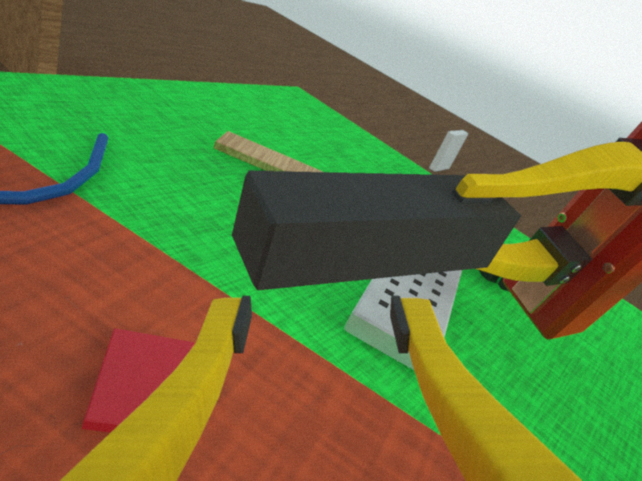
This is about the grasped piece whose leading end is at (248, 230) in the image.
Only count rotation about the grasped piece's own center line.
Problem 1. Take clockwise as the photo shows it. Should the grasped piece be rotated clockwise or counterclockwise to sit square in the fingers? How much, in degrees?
clockwise, 7°
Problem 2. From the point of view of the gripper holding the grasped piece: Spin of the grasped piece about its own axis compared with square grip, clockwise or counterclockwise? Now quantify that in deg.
clockwise, 7°
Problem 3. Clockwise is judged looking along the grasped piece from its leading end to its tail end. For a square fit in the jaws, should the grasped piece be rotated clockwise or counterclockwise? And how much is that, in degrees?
clockwise, 7°
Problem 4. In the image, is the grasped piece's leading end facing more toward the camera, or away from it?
toward
